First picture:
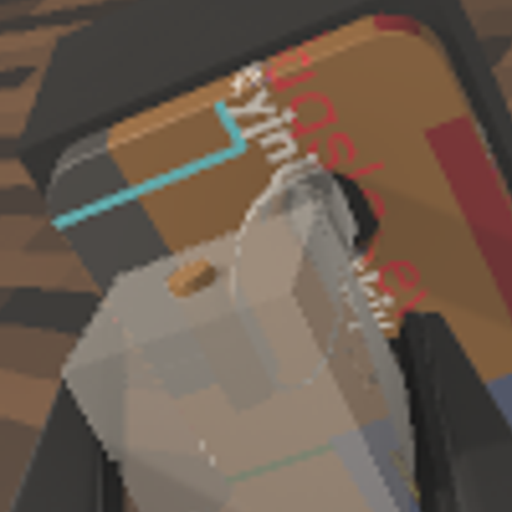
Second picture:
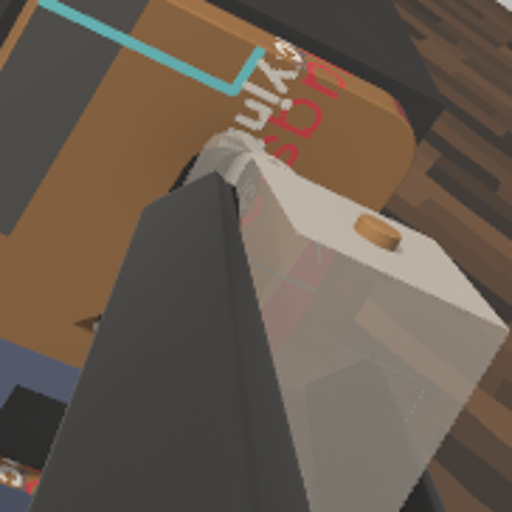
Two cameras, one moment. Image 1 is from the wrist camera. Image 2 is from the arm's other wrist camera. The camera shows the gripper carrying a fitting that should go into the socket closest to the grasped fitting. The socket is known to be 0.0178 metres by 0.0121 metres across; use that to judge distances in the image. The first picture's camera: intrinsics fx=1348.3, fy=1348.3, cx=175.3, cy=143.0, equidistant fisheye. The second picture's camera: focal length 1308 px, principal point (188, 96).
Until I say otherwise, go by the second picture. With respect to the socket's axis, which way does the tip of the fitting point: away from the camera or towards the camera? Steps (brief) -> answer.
Tip at (222, 176)
50 mm back along its center line: (298, 329)
If it were straight, that would be at (264, 405)
The difference has a component of 62.4 px towards the camera
At about 6.8 px/mm, that's 62.4 / 6.8 = 9.2 mm
Its tail end leans asin(9.2 / 50) = 11° that way, so its tip points away from the camera
Final answer: away

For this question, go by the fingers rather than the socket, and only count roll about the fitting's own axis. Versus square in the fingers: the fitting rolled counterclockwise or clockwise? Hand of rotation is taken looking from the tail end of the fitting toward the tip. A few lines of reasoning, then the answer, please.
Across its tip, its midline runs from (199, 218) to (245, 134)
Square in the fingers, that would run from (183, 206) to (261, 147)
So it's rolled about 25° counterclockwise
Final answer: counterclockwise

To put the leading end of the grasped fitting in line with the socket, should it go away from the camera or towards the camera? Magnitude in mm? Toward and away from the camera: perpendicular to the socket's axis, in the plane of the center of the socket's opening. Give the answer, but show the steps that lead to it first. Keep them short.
The second picture: tip at (222, 176), socket at (210, 197)
The first picture: tip at (313, 207), socket at (332, 223)
Let g be the gap along the axis, d the offset away from the second picture's camera, and s the offset to the right in the second picture
s ≈ 2.2 mm
In the second picture it looks -2.7 mm out along the axis: 0.55 g + 0.84 d - 0.01 s = -2.7
In the first picture it looks -2.8 mm across the axis (right is positive): 0.88 d + 0.47 s = -2.8
Solving: g = 1.8 mm, d = -4.4 mm
Final answer: away, 4.4 mm

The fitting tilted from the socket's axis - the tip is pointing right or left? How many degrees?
left, 6°

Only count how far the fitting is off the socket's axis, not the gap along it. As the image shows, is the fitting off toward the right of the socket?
Yes

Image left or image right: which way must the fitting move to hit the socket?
Image left
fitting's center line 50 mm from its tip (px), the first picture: (260, 375)
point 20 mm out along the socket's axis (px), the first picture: (335, 304)
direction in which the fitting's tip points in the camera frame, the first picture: [0.21, -0.33, 0.92]
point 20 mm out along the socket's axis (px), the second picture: (223, 275)
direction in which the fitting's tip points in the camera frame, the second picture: [-0.15, -0.29, 0.95]
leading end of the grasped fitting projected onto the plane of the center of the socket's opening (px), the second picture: (221, 170)
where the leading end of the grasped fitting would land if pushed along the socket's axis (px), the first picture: (313, 201)
